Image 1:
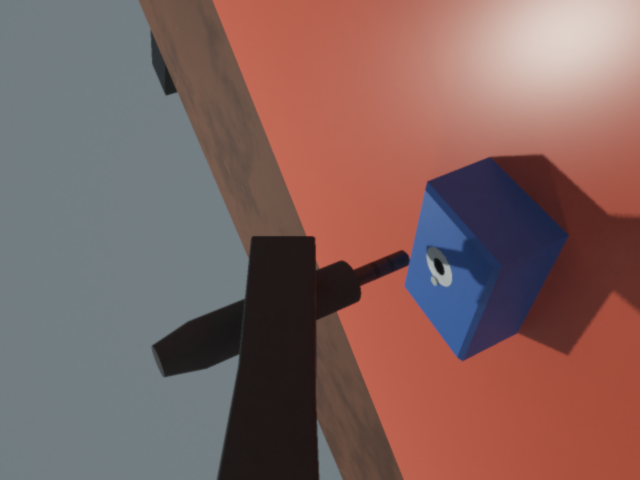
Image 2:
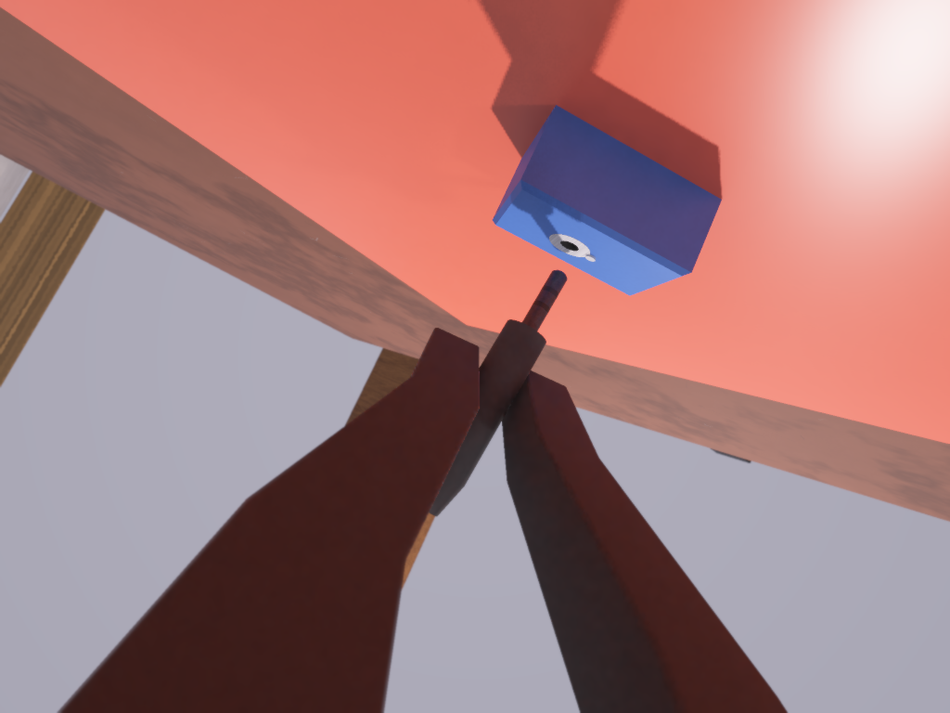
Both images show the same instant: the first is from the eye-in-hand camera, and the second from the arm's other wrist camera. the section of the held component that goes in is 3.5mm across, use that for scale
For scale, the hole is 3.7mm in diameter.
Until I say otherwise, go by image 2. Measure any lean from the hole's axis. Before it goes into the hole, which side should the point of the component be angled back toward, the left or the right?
It should be angled back toward the left.
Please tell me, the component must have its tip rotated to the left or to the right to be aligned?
To the left.
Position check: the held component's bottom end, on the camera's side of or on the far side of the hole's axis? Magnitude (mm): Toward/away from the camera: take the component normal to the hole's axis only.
far side, 6.3 mm
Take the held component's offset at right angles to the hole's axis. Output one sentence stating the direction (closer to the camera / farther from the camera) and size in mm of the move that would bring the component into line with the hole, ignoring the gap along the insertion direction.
Move it 6.3 mm closer to the camera.
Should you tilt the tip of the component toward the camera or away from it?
toward
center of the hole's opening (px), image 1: (439, 266)
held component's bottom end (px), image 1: (405, 257)
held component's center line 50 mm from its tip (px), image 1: (169, 356)
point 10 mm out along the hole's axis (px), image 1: (395, 286)
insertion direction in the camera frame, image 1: [0.88, -0.36, 0.30]
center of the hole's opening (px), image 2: (569, 245)
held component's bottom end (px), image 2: (560, 273)
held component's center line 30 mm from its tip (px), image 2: (485, 403)
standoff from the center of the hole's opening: 3.5 mm
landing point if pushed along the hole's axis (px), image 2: (567, 258)
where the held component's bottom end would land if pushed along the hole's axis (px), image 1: (420, 251)
